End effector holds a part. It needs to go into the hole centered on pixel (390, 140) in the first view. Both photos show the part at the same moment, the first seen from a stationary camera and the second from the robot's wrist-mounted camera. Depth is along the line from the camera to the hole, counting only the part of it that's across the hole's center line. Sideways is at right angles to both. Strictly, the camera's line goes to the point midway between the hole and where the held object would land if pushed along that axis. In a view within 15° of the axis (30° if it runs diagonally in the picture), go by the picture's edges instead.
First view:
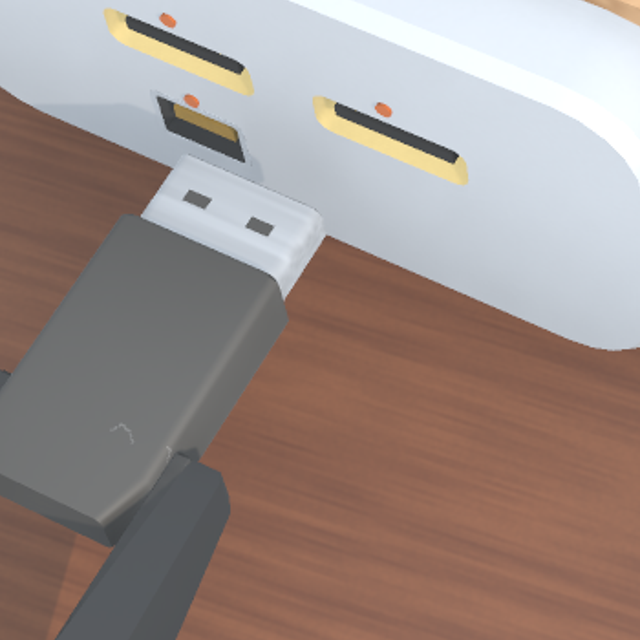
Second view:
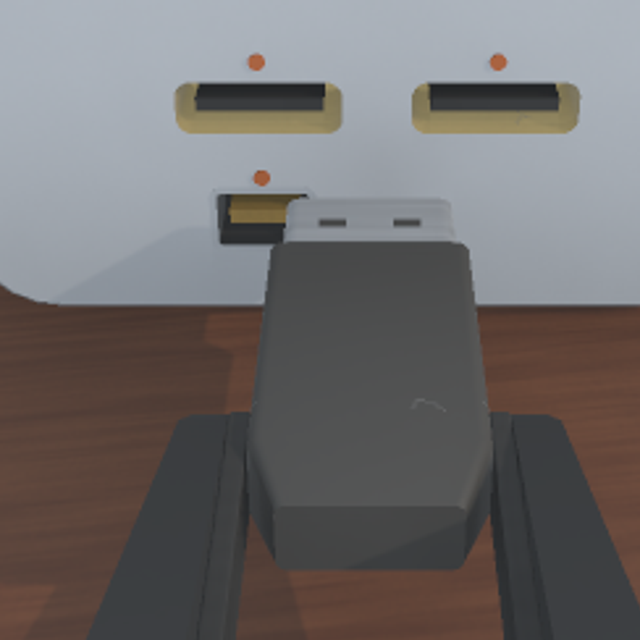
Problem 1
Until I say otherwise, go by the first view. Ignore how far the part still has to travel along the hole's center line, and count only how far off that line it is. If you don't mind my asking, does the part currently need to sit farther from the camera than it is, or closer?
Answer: closer

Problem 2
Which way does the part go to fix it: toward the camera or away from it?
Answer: Toward the camera, 15.4 mm.

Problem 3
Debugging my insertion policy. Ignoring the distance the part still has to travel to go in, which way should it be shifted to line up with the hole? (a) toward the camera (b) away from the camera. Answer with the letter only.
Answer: a

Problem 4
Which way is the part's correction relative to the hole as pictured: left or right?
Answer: Right

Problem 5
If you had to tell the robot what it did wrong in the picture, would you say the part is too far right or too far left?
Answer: I'd say it's too far left.

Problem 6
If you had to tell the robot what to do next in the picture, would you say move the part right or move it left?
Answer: I'd say move it right.
